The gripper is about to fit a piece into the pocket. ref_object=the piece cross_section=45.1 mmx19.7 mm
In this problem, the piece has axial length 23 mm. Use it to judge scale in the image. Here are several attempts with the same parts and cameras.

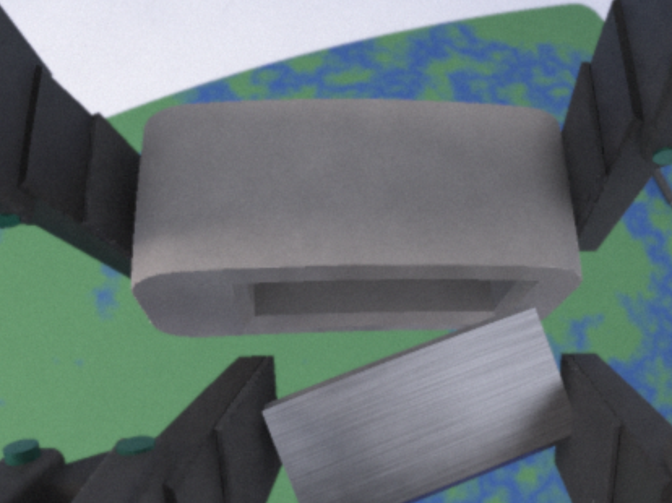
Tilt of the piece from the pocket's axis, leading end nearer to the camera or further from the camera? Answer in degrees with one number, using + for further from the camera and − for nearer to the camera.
-12
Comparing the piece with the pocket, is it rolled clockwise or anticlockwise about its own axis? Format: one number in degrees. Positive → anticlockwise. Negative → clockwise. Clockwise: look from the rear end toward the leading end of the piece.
5
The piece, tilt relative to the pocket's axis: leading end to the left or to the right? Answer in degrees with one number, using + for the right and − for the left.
-18
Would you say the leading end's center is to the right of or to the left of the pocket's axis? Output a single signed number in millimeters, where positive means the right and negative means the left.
2
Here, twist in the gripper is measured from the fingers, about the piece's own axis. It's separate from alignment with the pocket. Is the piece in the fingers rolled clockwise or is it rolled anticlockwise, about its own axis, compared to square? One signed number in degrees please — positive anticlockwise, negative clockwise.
-7
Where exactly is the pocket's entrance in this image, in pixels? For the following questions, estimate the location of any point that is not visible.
(381, 304)
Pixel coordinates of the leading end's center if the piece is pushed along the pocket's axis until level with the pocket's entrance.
(390, 293)

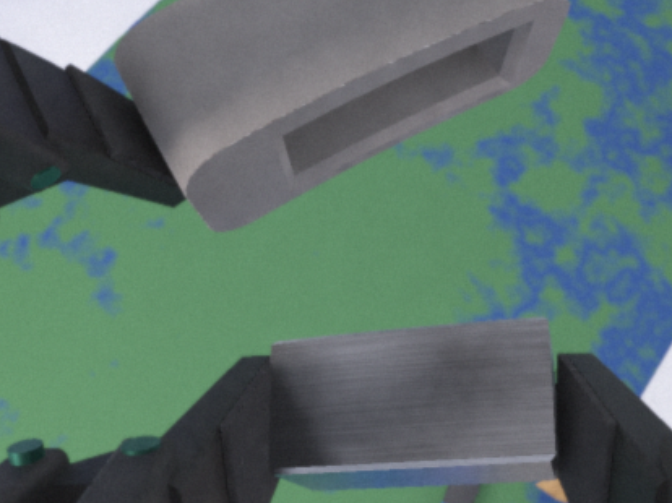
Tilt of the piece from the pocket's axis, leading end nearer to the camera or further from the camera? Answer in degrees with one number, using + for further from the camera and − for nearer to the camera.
19
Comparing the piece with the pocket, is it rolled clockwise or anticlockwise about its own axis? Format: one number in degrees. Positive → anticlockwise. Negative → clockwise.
13
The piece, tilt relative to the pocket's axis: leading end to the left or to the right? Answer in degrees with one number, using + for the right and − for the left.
27
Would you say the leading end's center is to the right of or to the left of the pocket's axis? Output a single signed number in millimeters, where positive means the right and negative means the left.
-21
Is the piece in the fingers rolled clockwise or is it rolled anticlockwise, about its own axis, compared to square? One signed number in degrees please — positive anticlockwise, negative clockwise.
13
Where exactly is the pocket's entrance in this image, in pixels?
(406, 105)
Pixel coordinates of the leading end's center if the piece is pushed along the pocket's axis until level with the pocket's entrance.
(304, 160)

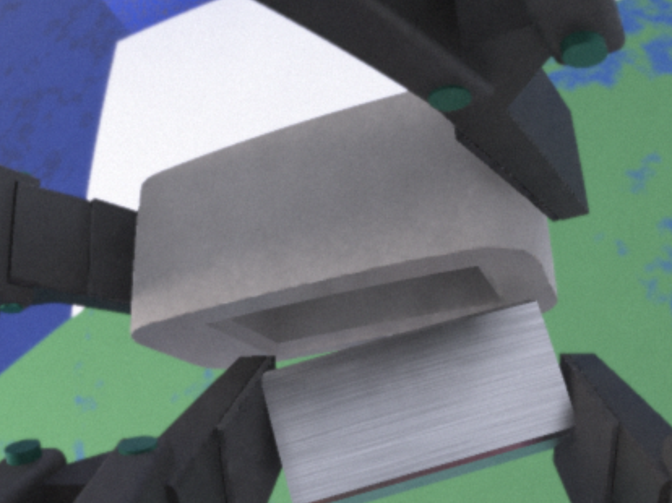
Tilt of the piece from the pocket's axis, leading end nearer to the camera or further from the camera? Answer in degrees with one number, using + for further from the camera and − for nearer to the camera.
-1
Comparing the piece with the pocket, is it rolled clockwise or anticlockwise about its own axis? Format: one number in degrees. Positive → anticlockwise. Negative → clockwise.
-19
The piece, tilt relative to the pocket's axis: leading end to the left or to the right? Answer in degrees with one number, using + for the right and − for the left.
-12
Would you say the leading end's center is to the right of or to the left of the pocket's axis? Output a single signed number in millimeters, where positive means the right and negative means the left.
6
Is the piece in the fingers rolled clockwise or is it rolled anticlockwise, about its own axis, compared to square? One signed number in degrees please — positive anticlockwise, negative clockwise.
0
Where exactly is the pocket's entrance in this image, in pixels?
(362, 316)
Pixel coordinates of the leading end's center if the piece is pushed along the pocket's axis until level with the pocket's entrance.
(396, 308)

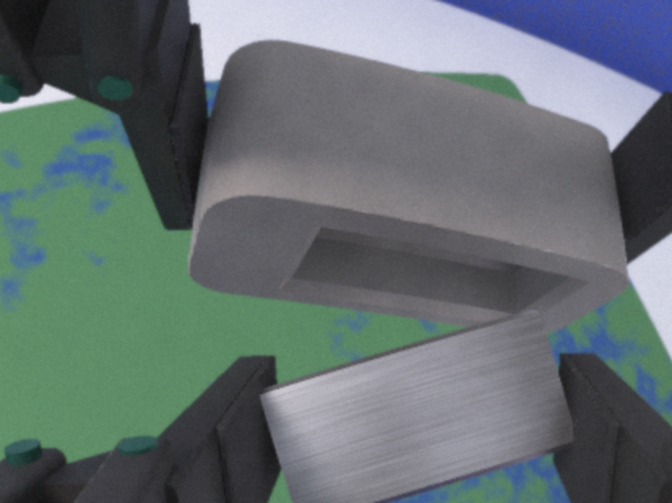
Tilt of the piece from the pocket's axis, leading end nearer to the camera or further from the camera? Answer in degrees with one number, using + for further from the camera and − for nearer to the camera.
-15
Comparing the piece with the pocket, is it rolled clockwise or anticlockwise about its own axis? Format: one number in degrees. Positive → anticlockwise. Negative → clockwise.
23
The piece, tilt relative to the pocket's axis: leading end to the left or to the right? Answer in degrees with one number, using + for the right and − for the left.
-16
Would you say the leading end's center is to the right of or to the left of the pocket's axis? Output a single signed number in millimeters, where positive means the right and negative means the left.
-6
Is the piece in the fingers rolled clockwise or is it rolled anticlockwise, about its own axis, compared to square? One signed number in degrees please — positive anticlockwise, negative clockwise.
-2
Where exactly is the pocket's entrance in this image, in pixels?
(433, 283)
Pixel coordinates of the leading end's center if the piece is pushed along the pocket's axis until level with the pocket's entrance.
(397, 278)

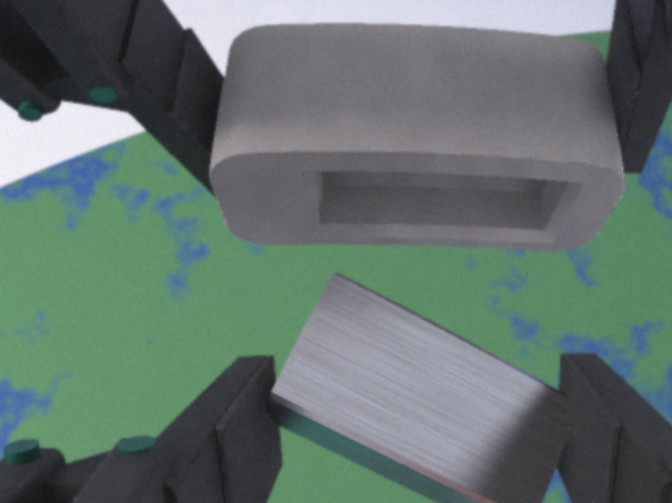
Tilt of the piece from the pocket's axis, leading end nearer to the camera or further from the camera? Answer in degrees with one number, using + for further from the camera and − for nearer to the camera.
4
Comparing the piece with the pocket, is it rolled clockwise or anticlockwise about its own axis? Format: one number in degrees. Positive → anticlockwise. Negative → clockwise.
-12
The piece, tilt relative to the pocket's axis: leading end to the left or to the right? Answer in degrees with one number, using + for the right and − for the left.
24
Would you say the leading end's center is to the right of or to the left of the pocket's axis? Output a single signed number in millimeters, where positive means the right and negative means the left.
0
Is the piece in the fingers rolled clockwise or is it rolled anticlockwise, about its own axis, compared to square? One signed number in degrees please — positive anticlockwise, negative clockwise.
-17
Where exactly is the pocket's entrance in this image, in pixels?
(439, 208)
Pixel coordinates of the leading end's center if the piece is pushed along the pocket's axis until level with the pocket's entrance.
(441, 197)
